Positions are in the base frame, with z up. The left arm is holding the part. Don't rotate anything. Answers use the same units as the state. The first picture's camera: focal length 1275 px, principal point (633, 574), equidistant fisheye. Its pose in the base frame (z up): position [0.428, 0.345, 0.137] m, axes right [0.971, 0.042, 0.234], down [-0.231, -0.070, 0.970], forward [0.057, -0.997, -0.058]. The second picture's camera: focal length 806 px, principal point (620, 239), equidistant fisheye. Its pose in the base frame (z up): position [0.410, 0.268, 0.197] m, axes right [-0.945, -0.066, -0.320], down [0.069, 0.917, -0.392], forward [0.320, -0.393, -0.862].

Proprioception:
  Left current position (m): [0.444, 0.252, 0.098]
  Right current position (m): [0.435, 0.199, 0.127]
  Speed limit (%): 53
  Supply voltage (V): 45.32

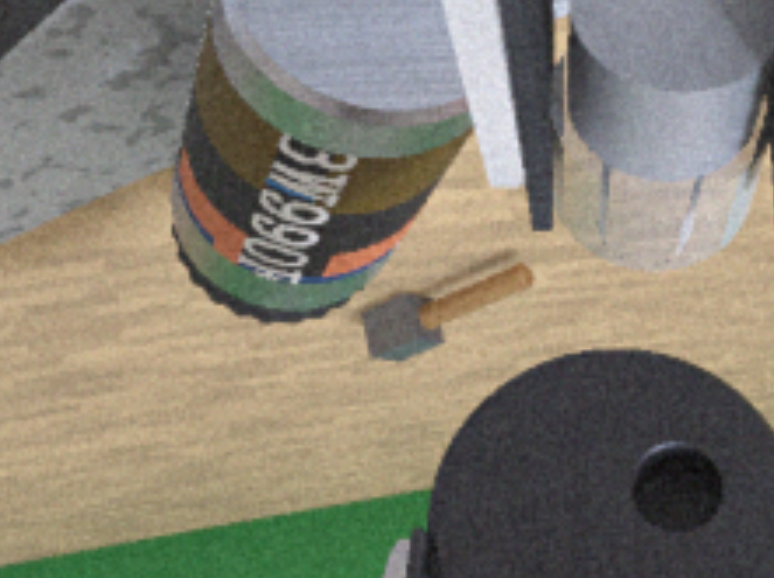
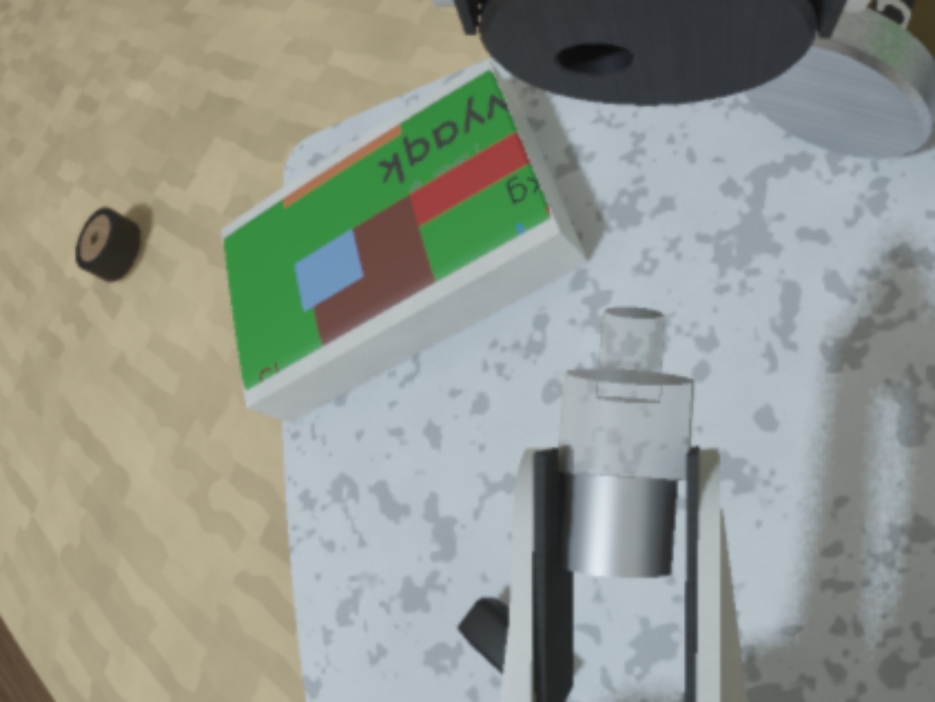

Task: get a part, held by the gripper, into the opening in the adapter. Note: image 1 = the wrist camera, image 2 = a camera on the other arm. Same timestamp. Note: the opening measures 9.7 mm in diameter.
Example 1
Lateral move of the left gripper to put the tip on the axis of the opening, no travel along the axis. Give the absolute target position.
[0.444, 0.255, 0.113]

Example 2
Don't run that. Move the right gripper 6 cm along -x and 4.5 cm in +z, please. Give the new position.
[0.375, 0.199, 0.172]

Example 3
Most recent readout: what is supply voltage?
45.32 V
